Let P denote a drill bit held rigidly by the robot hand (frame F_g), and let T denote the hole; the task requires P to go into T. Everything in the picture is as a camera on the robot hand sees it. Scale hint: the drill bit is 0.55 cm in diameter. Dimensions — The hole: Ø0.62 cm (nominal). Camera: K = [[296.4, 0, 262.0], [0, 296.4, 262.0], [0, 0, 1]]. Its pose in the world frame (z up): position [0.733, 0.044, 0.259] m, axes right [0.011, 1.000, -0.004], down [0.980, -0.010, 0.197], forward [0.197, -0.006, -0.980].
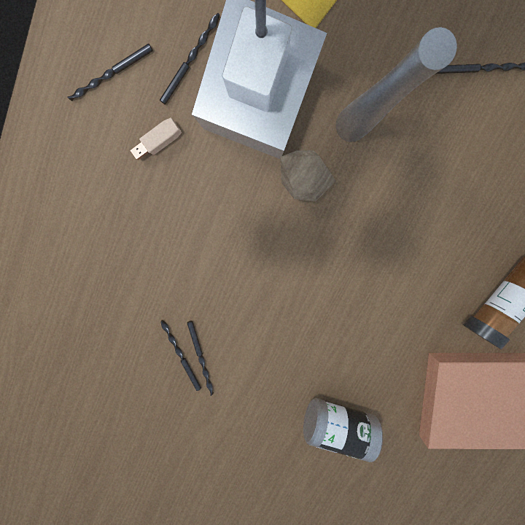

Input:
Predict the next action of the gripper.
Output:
It's lined up and straight, so push it straight in.

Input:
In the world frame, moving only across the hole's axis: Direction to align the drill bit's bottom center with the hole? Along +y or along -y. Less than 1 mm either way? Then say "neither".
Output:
neither

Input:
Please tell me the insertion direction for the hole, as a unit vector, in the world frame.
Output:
[0.00, 0.00, -1.00]

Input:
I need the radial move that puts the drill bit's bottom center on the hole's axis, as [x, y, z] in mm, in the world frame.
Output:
[0.0, 0.2, 0.0]

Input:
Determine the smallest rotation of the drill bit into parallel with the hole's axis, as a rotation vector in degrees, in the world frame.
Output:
[0, 0, 0]
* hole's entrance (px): (261, 31)
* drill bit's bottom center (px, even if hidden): (260, 31)
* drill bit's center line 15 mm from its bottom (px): (260, 14)
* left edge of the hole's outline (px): (255, 31)
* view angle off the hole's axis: 27°
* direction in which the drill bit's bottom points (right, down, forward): [0.00, -0.20, 0.98]

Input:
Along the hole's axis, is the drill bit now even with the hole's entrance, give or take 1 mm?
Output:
yes
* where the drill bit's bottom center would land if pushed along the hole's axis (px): (260, 31)
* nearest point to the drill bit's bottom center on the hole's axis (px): (261, 31)
